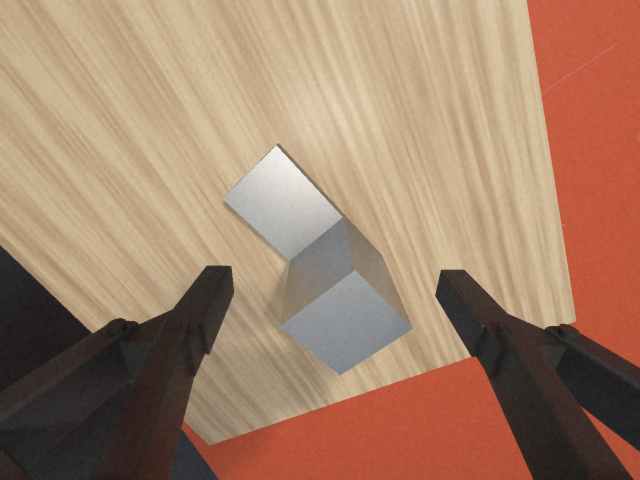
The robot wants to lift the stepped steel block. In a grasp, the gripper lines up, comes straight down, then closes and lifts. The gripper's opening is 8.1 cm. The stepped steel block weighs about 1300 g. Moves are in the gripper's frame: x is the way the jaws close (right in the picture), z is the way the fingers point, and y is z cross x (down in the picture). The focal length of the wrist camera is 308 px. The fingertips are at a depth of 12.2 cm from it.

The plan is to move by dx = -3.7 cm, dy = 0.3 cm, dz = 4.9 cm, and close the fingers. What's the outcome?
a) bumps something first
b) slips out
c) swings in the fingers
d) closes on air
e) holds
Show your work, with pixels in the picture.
Open fingertips: (185, 233) and (336, 236)
Their height above the table: 3.3 cm
Way in: a finger hits the stepped steel block at (342, 278).
Answer: a
